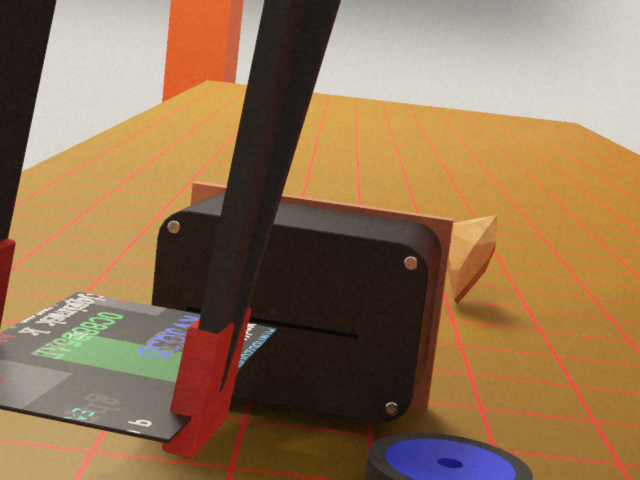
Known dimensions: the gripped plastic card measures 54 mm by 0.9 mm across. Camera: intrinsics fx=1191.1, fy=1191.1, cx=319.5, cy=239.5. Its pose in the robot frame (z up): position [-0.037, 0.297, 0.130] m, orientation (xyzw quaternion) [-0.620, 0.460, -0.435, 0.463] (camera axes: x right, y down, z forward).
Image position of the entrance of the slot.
[270, 322]
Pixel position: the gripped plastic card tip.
[176, 311]
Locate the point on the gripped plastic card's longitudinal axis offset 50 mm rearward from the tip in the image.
[103, 363]
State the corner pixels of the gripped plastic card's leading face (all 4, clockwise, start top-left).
[83, 292], [272, 327], [271, 330], [82, 295]
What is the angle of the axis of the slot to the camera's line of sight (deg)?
19.4°
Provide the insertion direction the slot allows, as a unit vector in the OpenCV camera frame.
[0.20, -0.17, 0.97]
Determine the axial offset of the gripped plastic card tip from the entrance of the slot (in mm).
59.2 mm
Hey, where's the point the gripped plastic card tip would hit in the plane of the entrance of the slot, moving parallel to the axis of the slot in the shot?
[236, 267]
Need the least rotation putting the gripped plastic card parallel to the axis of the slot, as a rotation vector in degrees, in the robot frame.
[0, 0, 0]
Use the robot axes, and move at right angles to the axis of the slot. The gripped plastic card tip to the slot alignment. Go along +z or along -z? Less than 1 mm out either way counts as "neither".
-z
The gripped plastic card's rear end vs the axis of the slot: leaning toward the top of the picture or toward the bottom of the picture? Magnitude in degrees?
0.0°
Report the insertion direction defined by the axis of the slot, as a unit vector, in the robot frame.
[1.00, 0.00, 0.00]
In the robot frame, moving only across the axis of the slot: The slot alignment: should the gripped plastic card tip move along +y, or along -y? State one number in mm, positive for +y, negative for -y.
-12.5
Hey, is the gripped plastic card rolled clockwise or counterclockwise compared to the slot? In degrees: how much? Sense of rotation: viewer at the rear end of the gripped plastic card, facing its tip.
Clockwise, 1.1°
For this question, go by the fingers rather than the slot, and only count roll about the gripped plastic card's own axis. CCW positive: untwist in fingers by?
-5.6°
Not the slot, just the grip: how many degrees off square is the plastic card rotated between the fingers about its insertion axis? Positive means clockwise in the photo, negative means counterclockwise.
-5.6°
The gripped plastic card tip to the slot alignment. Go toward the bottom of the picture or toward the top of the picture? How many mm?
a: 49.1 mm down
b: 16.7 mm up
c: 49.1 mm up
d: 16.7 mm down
d
